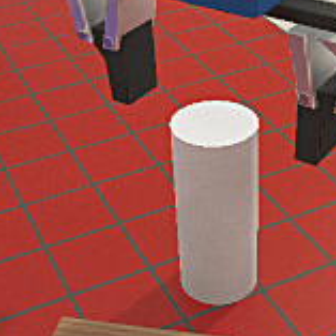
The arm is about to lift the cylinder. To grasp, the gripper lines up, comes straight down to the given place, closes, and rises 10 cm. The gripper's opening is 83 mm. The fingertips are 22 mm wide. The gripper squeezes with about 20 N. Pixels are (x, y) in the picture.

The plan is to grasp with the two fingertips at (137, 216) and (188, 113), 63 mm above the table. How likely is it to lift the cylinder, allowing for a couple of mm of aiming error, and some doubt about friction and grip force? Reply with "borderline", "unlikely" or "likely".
unlikely
